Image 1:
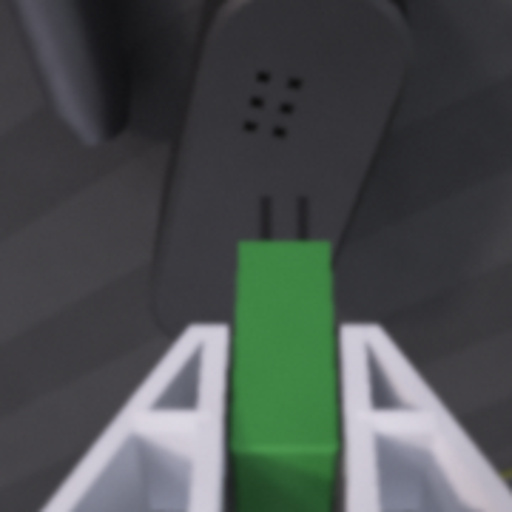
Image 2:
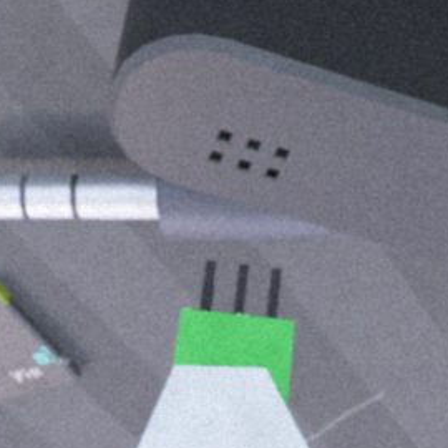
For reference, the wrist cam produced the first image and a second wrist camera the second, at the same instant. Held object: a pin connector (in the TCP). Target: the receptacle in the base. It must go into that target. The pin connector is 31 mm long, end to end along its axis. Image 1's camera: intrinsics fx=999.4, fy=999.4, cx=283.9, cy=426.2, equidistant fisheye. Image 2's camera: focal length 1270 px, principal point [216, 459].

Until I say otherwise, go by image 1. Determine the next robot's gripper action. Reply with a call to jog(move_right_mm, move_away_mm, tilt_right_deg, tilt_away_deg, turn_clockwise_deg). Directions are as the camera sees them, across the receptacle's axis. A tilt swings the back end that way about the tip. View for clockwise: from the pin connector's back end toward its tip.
jog(-1.4, -0.9, 0, 0, 14)
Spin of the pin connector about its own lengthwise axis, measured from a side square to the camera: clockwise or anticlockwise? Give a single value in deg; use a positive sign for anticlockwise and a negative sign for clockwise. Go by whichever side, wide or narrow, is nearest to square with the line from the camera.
0.0
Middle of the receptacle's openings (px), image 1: [272, 106]
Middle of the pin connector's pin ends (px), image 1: [284, 227]
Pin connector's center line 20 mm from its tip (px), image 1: [284, 383]
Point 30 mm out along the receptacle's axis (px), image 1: [269, 295]
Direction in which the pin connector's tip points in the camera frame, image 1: [0.00, -0.80, 0.60]
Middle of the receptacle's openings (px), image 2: [249, 156]
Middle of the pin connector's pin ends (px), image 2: [242, 278]
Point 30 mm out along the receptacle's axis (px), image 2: [224, 361]
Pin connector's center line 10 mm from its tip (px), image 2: [234, 352]
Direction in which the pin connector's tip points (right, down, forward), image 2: [0.10, -0.84, 0.53]
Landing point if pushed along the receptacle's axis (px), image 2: [258, 148]
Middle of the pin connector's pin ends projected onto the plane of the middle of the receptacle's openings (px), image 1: [284, 113]
